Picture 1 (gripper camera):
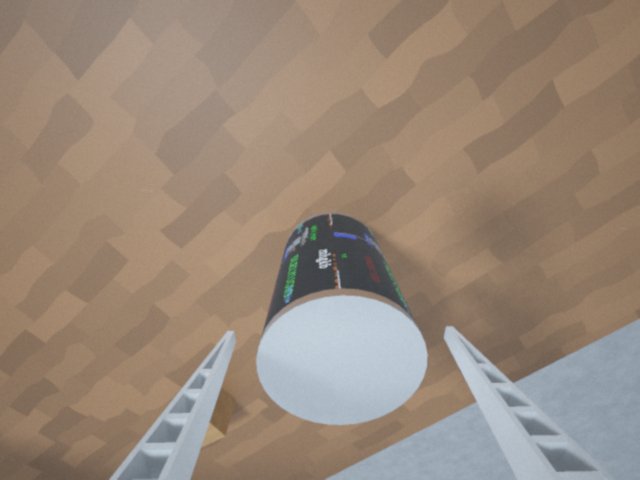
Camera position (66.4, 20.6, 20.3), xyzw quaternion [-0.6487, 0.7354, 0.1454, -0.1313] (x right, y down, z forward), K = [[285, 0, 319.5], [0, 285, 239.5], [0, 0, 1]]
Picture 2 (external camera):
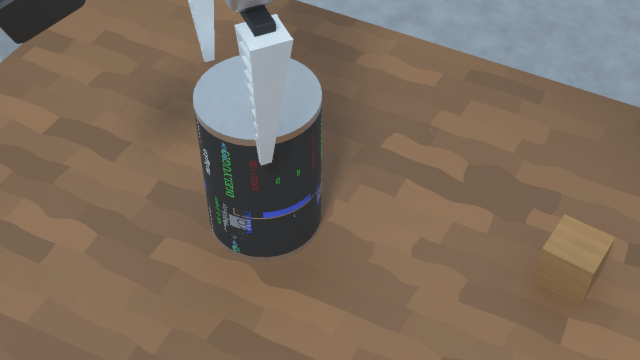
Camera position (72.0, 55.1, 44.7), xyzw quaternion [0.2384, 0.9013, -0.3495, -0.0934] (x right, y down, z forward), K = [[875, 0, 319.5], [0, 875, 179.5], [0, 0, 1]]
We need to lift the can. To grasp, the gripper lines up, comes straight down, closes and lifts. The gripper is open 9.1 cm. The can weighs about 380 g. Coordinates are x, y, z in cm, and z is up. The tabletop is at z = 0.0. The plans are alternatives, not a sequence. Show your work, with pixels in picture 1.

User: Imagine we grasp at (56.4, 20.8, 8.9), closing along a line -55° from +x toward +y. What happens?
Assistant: Open fingertips: (276, 379) and (413, 281)
Their height above the table: 8.9 cm
Way in: clear.
The fingers overlap it by 2.1 cm from their tips.
Width at the pads: 7.3 cm
Once gripped, the pads press on it head-on.
Weight: about 380 g
Center of mass: (335, 296), 0.1 cm horizontally from the middle of where it's gripped
The pads can hold that.
Answer: It's held firmly, and lifts cleanly.

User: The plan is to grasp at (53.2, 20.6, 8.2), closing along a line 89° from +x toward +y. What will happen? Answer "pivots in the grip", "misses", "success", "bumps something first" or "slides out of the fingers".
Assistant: Open fingertips: (267, 376) and (426, 364)
Their height above the table: 8.2 cm
Way in: clear.
The fingers overlap it by 2.8 cm from their tips.
They meet a corner or a slope.
That's too steep for friction to hold.
Answer: slides out of the fingers

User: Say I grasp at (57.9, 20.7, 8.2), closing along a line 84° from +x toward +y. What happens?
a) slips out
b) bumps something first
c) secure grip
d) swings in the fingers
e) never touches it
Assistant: Open fingertips: (247, 304) and (426, 301)
Their height above the table: 8.2 cm
Way in: clear.
The fingers overlap it by 2.8 cm from their tips.
Width at the pads: 7.1 cm
Once gripped, the pads press on it about 15° from head-on.
Weight: about 380 g
Center of mass: (335, 296), 1.4 cm horizontally from the middle of where it's gripped
The pads can hold that.
Answer: c

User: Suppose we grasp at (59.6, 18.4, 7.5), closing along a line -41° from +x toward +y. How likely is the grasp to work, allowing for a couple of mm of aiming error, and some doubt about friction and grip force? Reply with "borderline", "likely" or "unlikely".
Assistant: Open fingertips: (327, 323) and (440, 187)
Their height above the table: 7.5 cm
Way in: a finger hits the can at (335, 377).
Answer: unlikely

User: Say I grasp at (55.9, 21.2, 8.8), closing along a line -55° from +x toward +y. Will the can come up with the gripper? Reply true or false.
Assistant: Open fingertips: (271, 385) and (404, 291)
Their height above the table: 8.8 cm
Way in: clear.
The fingers overlap it by 2.2 cm from their tips.
Width at the pads: 7.3 cm
Once gripped, the pads press on it head-on.
Weight: about 380 g
Center of mass: (335, 296), 0.3 cm horizontally from the middle of where it's gripped
The pads can hold that.
Answer: true
